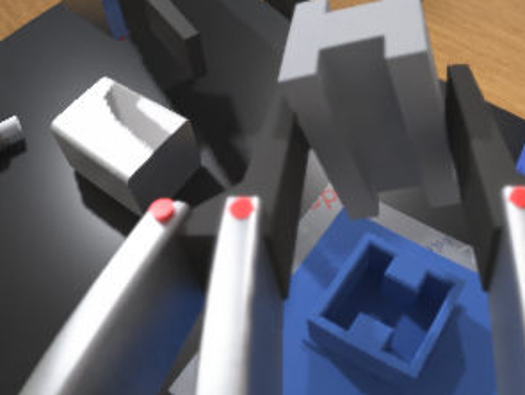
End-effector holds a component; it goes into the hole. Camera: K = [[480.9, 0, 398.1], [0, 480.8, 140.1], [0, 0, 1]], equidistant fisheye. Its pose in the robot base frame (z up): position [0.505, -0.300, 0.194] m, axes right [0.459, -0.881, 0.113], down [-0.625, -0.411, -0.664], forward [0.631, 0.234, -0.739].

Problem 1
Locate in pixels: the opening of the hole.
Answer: x=389, y=300
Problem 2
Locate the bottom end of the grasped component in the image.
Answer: x=401, y=169
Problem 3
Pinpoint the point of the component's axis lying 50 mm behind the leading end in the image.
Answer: x=357, y=39
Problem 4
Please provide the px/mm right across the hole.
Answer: 2.9
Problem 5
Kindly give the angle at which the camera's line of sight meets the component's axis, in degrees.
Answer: 40.7°
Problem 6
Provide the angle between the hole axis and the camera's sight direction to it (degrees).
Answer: 23.4°
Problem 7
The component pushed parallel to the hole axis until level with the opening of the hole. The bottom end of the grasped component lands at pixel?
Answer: x=389, y=235
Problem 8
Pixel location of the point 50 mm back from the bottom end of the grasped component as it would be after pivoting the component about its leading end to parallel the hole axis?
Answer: x=426, y=38
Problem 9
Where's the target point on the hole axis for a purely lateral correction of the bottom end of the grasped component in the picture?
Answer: x=404, y=244
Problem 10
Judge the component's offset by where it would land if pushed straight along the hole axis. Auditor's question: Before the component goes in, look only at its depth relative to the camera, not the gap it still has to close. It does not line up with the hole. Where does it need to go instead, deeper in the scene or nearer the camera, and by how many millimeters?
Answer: Nearer the camera, 26.2 mm
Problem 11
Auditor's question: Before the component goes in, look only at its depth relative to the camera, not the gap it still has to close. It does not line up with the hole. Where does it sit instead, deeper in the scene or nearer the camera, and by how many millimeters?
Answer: Deeper in the scene, 26.2 mm
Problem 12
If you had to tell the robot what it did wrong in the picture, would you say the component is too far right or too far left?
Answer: I'd say it's too far left.
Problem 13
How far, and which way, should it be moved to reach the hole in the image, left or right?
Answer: 5.2 mm right
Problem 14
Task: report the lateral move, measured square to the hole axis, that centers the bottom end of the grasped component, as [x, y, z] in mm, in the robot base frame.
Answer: [-23.5, -12.8, 0.0]
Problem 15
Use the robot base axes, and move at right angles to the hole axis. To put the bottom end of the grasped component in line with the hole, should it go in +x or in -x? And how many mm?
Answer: -x, 23.5 mm
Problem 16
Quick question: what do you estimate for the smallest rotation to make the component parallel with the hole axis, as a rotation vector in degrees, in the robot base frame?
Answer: [17, 8, 0]
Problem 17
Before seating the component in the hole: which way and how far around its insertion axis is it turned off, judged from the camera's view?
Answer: counterclockwise 30.0°
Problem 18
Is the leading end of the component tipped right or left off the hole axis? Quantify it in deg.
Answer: Right, 18.8°
